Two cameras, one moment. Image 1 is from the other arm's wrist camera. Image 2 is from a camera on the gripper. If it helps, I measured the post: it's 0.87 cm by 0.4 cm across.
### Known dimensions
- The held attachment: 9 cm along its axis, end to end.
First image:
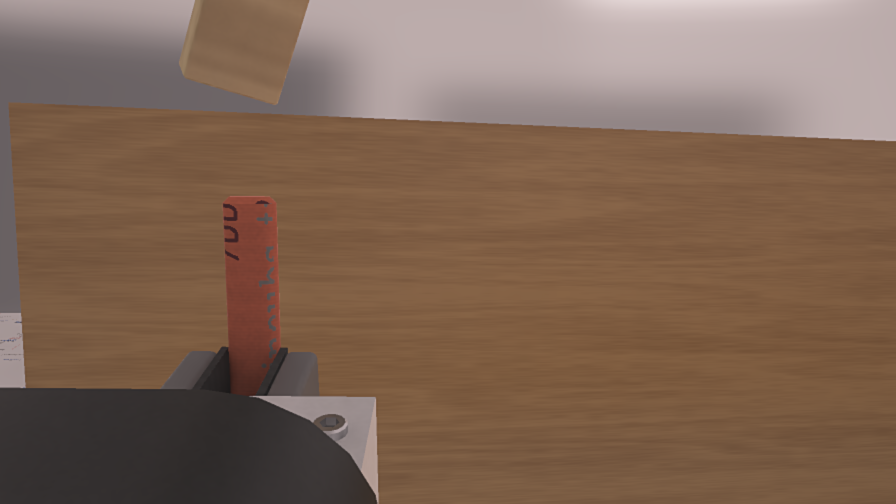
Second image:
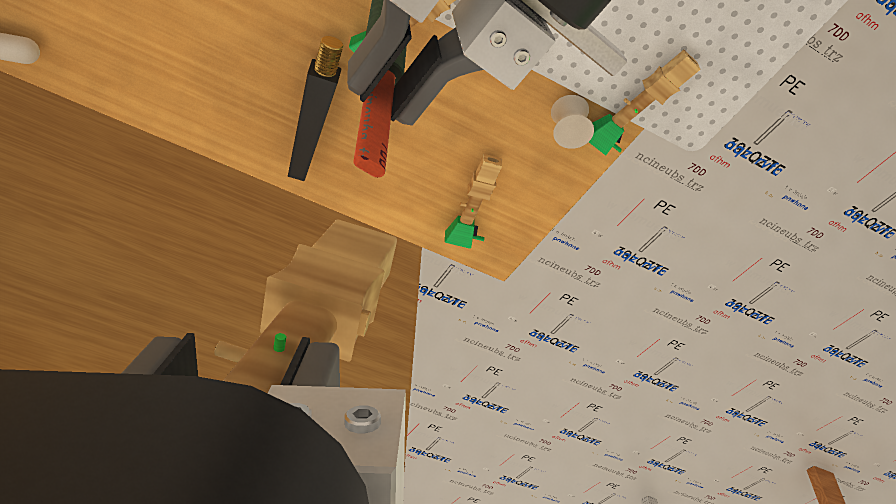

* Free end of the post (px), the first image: (249, 196)
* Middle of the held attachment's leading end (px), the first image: (227, 84)
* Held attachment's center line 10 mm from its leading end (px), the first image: (244, 27)
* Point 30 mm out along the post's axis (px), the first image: (242, 5)
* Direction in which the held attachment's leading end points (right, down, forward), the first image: [-0.37, 0.88, 0.30]
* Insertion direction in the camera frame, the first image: [-0.01, 0.99, 0.16]
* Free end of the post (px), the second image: (369, 169)
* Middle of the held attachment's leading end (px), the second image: (362, 247)
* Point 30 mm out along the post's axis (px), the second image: (357, 255)
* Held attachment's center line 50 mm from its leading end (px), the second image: (277, 363)
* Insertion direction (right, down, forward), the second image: [0.01, -0.71, 0.70]
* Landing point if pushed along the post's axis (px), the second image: (369, 197)
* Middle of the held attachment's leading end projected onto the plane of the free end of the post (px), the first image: (232, 192)
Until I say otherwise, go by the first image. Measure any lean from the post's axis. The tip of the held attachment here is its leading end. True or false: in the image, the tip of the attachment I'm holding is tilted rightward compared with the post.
False
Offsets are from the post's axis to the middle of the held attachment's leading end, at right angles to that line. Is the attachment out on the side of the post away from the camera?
Yes
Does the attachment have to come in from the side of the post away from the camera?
Yes
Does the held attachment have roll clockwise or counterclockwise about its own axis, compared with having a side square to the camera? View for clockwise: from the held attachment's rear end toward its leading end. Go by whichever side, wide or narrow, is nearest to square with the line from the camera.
Counterclockwise
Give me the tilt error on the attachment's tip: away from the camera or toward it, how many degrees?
Away from the camera, 15°
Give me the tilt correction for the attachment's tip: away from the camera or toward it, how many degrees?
Toward the camera, 15°
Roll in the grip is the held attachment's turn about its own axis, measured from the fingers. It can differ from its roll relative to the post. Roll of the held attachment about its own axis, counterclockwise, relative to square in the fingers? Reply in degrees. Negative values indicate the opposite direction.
-12
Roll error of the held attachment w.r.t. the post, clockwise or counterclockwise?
Counterclockwise
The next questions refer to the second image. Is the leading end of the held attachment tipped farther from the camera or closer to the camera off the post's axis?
Farther
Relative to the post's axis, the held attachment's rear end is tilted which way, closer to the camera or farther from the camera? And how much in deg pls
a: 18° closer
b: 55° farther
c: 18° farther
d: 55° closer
a
